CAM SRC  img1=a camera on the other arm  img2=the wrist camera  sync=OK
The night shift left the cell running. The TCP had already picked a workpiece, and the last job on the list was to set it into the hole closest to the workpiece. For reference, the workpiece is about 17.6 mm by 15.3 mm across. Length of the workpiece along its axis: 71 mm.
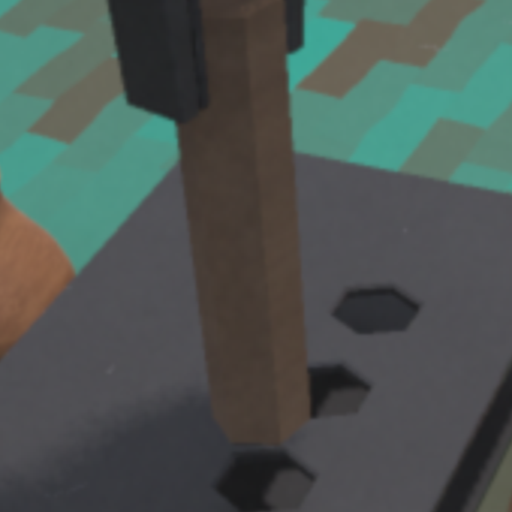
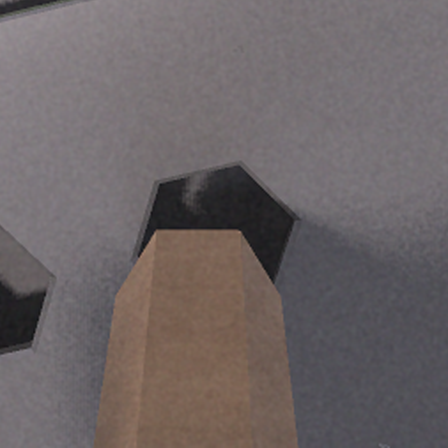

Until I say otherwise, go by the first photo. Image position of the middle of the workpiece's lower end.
(262, 422)
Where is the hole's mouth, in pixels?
(264, 479)
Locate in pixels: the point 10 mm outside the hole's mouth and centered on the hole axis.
(261, 434)
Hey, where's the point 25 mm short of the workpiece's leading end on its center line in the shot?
(249, 292)
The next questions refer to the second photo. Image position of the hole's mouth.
(216, 240)
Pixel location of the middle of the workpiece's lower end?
(198, 291)
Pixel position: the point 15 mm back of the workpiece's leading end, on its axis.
(197, 362)
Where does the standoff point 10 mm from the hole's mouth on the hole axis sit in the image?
(217, 276)
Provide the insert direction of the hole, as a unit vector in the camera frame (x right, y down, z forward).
[0.00, -0.23, 0.97]
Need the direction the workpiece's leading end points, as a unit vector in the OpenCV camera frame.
[0.01, -0.26, 0.96]
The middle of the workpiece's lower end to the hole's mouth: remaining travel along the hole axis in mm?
10.7 mm
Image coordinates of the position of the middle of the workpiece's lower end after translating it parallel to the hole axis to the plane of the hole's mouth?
(197, 252)
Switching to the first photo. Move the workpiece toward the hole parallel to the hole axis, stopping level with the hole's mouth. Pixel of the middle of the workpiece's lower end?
(265, 470)
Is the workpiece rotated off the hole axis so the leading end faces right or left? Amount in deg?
1 deg right
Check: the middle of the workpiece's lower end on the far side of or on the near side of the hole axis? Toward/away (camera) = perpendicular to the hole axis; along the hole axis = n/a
far side
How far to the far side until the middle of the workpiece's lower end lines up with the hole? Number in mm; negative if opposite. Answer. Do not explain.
-2.6
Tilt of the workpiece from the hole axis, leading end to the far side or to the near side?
near side
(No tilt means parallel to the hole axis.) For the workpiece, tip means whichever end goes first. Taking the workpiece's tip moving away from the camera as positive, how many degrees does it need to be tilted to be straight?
2°
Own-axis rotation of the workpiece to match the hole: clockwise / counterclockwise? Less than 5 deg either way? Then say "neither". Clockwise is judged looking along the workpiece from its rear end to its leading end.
counterclockwise
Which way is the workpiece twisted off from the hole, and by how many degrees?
Clockwise, 14°
